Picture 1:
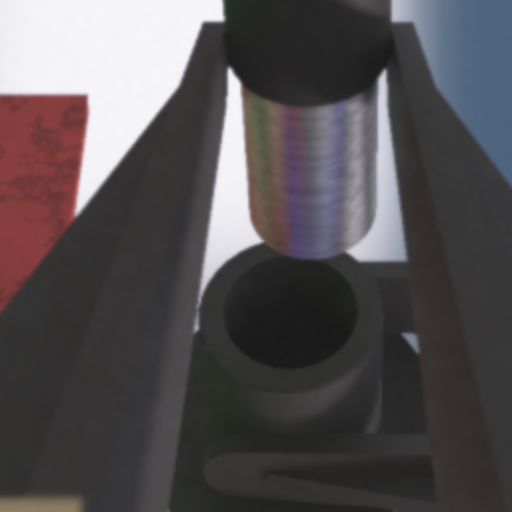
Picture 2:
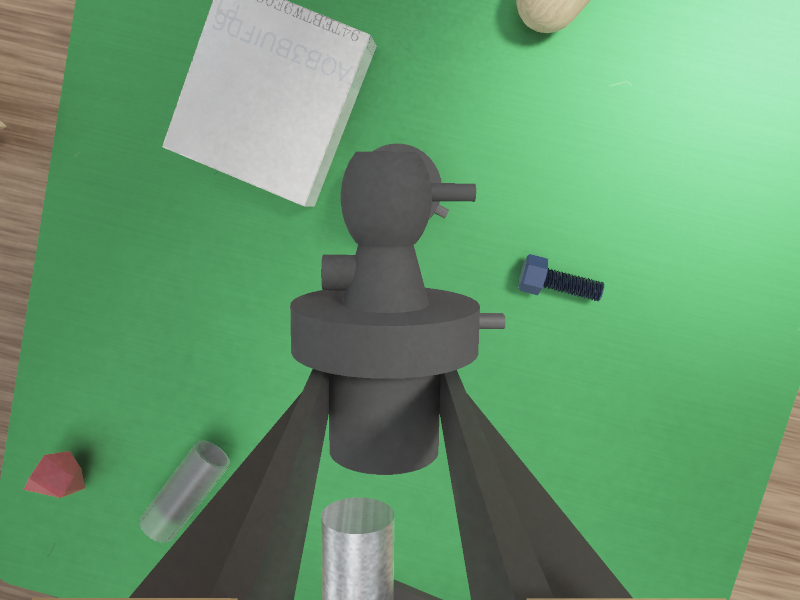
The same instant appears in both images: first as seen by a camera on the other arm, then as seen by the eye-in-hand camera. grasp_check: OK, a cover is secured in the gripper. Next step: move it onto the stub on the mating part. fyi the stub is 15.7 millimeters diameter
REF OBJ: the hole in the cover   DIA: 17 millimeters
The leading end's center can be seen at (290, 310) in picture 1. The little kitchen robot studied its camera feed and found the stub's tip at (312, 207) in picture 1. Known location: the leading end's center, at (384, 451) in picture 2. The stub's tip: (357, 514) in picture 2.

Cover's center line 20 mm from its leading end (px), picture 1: (294, 399)
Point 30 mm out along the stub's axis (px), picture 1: (316, 350)
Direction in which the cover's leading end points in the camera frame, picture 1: [-0.01, -0.78, -0.63]
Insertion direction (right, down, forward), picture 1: [-0.01, -0.78, -0.63]
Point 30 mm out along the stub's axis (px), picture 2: (358, 381)
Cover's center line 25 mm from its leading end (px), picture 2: (385, 338)
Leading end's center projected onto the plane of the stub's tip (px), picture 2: (383, 508)
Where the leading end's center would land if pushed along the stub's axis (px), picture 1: (287, 242)

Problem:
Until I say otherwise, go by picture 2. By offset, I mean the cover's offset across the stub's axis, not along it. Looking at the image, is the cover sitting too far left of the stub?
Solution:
No

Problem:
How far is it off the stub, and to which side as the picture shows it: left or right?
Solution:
5.5 mm to the right

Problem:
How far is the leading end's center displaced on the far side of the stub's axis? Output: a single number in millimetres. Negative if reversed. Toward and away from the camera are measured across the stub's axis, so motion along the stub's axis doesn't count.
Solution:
2.6

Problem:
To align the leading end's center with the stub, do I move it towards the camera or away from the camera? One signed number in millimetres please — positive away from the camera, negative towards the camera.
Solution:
-2.6

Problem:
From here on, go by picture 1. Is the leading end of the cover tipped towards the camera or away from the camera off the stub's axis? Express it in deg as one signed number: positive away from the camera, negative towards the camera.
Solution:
0
